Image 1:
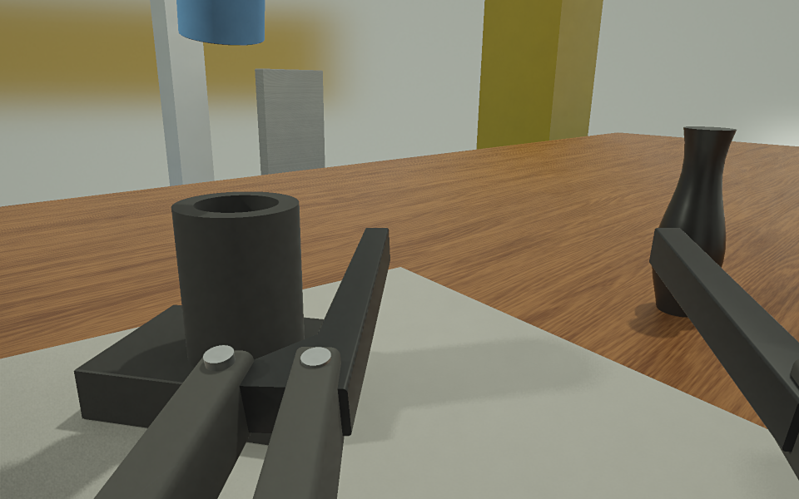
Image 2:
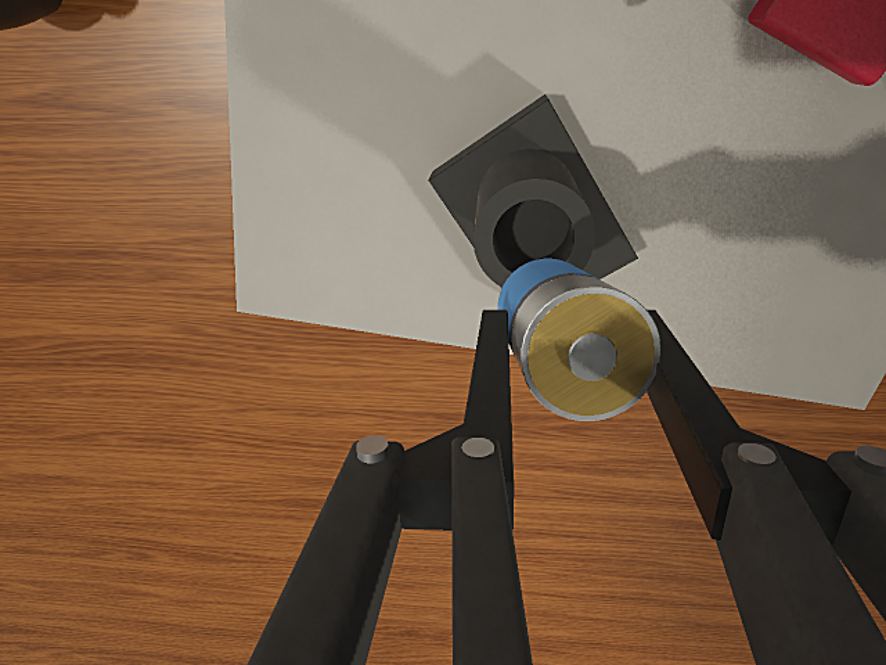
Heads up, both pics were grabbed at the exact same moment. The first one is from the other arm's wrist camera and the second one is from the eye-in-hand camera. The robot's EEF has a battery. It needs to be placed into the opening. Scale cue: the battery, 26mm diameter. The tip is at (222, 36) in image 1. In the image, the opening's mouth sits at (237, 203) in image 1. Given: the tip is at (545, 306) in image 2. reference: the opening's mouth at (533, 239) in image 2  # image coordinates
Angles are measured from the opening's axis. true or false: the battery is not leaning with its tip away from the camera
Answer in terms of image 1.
false
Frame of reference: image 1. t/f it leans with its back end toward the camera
true
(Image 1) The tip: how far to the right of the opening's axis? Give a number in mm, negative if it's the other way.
-0.8
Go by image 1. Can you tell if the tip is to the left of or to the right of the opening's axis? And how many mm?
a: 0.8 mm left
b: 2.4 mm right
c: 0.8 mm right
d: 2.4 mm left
a
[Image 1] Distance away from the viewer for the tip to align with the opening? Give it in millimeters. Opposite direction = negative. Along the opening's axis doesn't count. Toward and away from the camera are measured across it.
-0.5
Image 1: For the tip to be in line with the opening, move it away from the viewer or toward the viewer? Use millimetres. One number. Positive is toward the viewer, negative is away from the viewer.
0.5
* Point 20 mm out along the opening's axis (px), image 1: (232, 144)
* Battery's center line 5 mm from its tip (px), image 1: (222, 19)
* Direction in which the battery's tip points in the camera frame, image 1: [-0.13, 0.85, 0.50]
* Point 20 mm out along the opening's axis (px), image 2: (536, 259)
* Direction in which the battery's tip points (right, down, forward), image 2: [0.00, -0.23, 0.97]
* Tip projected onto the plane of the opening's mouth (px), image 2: (534, 242)
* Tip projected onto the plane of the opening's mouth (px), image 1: (234, 203)
